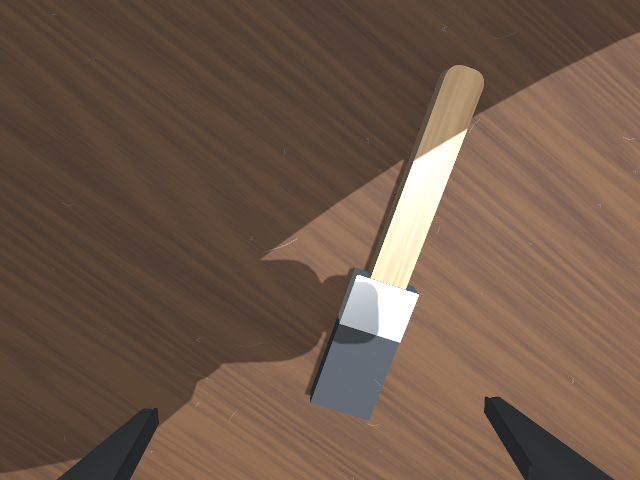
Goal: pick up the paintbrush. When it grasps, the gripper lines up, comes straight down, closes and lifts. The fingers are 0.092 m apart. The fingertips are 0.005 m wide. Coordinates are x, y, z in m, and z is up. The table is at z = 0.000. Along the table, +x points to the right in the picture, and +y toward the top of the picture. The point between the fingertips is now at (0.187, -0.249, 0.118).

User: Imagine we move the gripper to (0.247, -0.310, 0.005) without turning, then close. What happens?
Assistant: A finger hits the paintbrush on the way in.
